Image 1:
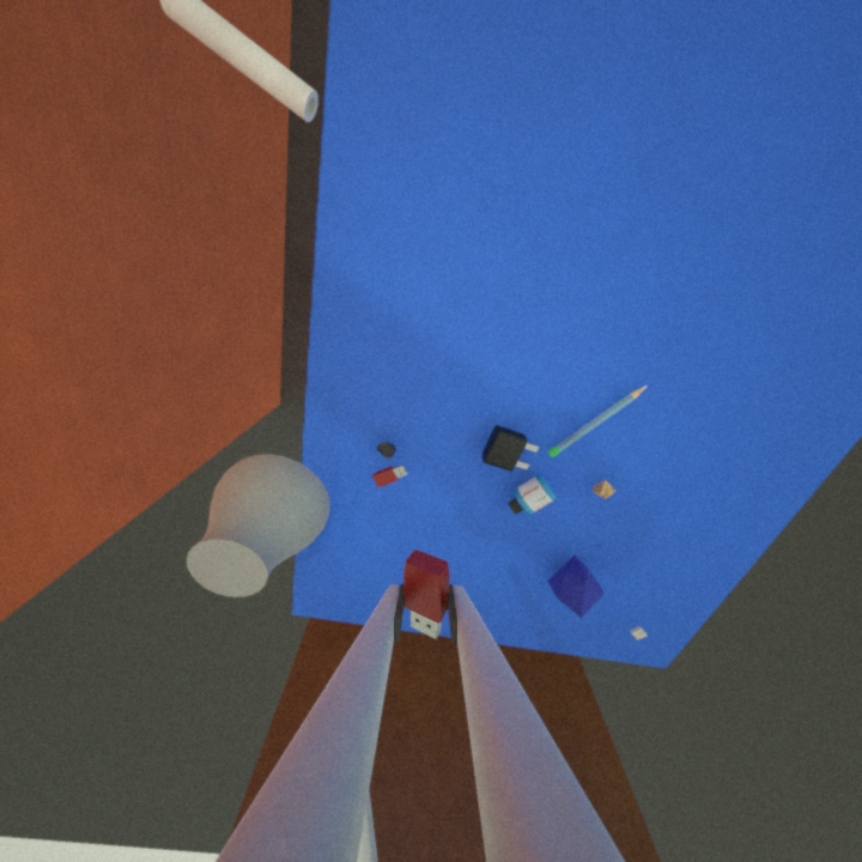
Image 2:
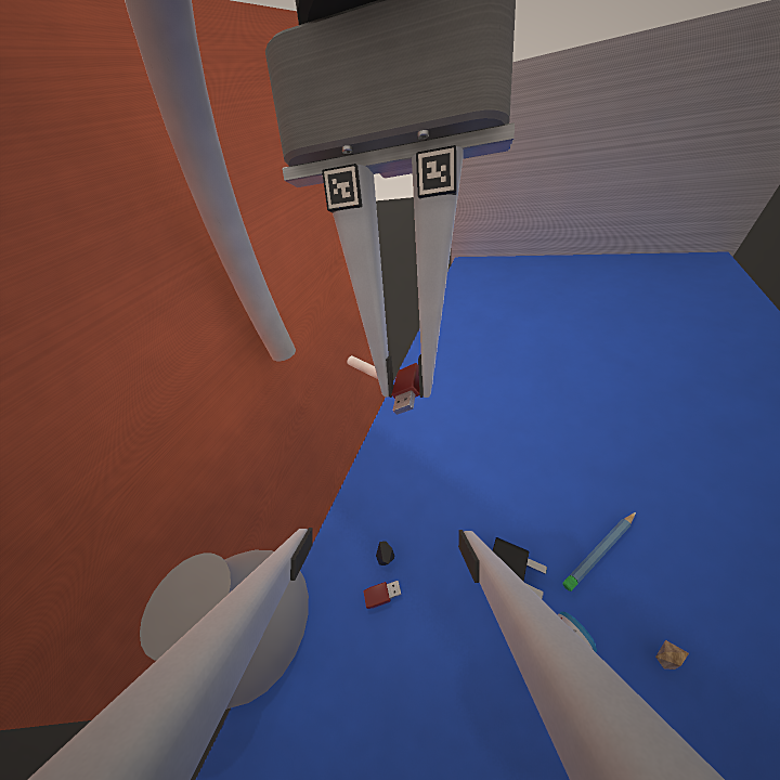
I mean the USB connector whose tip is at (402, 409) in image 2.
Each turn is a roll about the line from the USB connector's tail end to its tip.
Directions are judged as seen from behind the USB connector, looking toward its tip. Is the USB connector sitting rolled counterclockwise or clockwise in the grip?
Clockwise
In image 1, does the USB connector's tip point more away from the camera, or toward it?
Away
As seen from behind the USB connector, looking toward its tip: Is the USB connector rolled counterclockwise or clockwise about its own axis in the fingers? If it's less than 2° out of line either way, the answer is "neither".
Clockwise
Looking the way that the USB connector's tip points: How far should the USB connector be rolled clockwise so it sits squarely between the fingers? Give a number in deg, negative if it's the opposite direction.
-27
